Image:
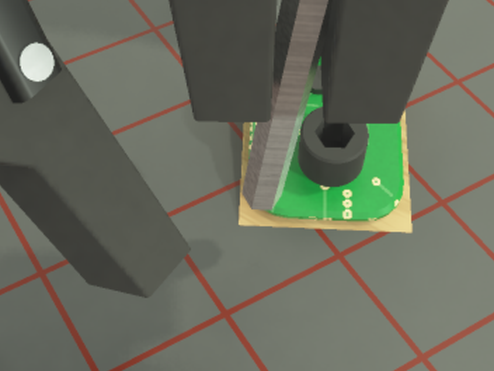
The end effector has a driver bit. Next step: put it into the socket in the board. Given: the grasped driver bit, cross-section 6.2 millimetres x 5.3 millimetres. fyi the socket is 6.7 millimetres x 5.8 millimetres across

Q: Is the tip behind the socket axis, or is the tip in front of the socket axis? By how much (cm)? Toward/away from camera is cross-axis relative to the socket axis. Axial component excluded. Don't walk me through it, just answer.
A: In front, 1.54 cm

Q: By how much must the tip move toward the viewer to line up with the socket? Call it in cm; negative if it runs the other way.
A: -1.54

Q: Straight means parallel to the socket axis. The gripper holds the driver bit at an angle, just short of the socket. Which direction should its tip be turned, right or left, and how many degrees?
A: Right, 5 degrees

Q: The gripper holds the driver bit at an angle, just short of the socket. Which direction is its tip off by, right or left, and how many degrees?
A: Left, 5 degrees

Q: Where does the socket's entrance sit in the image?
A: (334, 132)

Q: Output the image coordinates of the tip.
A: (261, 195)

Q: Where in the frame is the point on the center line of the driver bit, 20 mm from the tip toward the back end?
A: (277, 130)

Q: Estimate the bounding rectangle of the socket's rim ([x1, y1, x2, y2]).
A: [315, 117, 353, 147]

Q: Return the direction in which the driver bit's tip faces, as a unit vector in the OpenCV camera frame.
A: [-0.09, 0.54, 0.84]

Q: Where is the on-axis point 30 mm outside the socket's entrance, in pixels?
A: (351, 21)

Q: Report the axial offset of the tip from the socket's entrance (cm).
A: 0.42 cm

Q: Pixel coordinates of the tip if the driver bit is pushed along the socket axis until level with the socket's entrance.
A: (260, 207)

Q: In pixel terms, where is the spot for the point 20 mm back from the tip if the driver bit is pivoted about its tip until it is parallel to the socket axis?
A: (264, 126)
